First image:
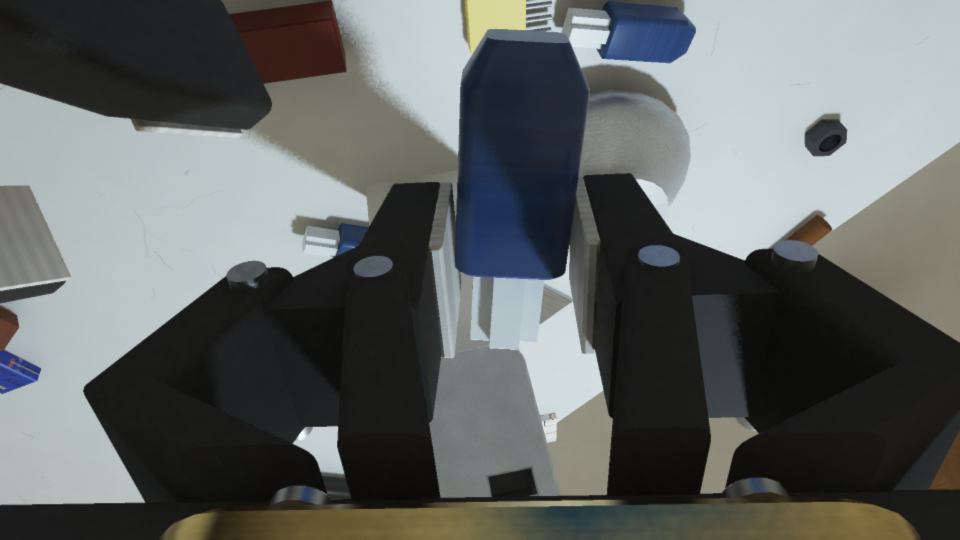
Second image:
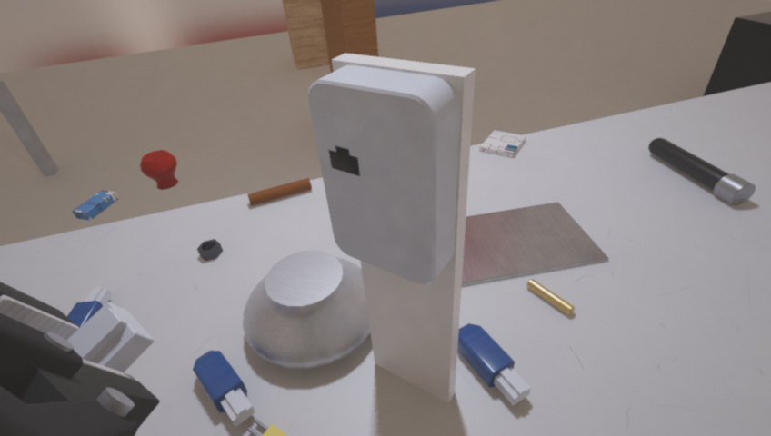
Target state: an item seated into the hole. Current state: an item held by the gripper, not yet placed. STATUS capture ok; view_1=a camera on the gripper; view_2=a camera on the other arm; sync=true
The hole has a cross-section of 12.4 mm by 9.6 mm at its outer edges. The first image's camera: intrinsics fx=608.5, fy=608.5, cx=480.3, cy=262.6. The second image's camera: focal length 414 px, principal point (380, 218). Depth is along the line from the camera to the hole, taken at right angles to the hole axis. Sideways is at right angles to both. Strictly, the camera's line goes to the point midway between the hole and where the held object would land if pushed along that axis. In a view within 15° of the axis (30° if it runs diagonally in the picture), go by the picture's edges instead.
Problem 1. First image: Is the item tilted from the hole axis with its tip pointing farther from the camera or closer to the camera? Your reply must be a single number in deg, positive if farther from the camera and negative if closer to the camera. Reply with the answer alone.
-20.9

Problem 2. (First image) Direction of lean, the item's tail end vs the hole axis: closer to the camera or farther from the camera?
farther

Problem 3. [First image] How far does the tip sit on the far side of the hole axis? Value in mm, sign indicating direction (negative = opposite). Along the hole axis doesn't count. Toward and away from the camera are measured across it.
0.1

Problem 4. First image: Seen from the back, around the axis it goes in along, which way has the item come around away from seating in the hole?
Clockwise

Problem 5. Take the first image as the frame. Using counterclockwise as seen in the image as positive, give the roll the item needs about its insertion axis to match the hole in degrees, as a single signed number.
10.7
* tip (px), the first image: (503, 330)
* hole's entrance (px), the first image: (512, 485)
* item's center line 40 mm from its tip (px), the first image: (521, 107)
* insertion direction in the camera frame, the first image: [0.07, 0.63, 0.77]
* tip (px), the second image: (131, 321)
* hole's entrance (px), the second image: (344, 162)
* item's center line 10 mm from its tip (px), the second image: (94, 358)
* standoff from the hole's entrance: 78.0 mm
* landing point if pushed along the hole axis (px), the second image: (343, 162)
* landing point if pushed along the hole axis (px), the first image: (513, 484)

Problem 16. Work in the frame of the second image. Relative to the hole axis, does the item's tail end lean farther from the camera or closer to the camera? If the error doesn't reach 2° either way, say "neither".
farther

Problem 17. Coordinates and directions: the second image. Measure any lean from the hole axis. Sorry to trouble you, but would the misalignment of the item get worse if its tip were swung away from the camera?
No
